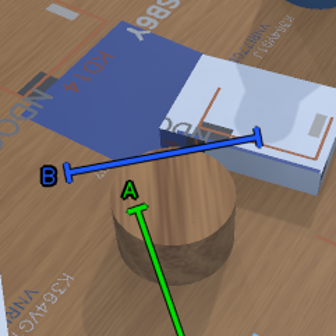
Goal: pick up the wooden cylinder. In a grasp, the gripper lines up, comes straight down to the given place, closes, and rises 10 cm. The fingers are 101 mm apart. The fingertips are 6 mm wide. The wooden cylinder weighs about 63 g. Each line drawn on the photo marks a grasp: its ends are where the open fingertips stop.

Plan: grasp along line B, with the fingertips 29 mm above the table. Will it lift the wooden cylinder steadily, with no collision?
No.
